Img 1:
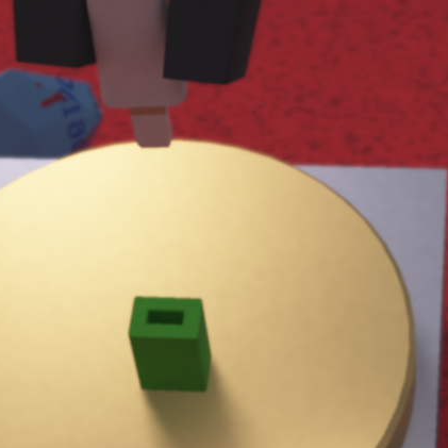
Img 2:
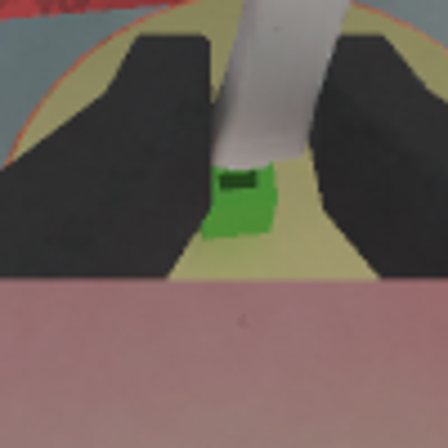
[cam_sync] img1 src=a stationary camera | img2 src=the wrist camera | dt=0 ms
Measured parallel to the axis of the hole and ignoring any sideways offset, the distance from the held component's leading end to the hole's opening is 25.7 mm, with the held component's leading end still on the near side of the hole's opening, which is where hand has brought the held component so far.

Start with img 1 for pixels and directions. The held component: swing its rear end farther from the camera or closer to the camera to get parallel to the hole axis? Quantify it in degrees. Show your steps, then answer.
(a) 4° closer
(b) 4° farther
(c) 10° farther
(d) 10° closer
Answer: If it were straight, the held component would be seen about 42° from end-on
It's seen about 46° from end-on
Its rear end leans 46 - 42 = 4° farther from the camera, so its leading end points closer to the camera
So: a
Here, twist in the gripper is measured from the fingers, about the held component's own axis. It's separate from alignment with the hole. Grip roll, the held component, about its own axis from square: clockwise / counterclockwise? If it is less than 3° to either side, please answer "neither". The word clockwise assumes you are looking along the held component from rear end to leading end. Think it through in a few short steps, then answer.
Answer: Across its leading end, its midline runs from (142, 145) to (169, 144)
Square in the fingers, that would run from (142, 143) to (168, 145)
So it's rolled about 9° counterclockwise
So: counterclockwise
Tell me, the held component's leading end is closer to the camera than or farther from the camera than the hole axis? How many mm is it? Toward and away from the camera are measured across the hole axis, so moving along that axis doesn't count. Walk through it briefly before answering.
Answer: Img 1: leading end at (155, 144), hole at (165, 317)
Img 2: leading end at (247, 163), hole at (237, 180)
Let g be the gap along the axis, d the offset away from img 1's camera, and s the offset to the right in img 1
s ≈ 2.9 mm
In img 1 it looks 20.6 mm out along the axis: 0.59 g + 0.8 d - 0.01 s = 20.6
In img 2 it looks 1.8 mm out along the axis: 0.33 g - 0.82 d - 0.46 s = 1.8
Solving: g = 26.0 mm, d = 6.6 mm
So: farther, 6.6 mm
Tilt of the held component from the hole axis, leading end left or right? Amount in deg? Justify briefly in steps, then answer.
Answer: Leading end at (155, 144)
20 mm back along its center line: (130, 18)
If it were straight, that would be at (133, 26)
The difference has a component of 2.1 px left
At about 8.96 px/mm, that's 2.1 / 8.96 = 0.2 mm
Its rear end leans asin(0.2 / 20) = 1° that way, so its leading end points right
So: right, 1°
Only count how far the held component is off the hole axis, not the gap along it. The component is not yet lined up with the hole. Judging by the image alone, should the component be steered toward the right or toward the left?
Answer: Toward the left
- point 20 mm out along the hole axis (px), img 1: (145, 220)
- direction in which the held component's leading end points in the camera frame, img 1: [0.09, 0.65, 0.76]
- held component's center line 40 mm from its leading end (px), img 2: (291, 18)
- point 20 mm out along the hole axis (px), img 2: (245, 118)
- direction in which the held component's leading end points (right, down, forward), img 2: [-0.07, 0.33, 0.94]
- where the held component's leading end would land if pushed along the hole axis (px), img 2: (237, 237)
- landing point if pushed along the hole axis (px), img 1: (179, 272)
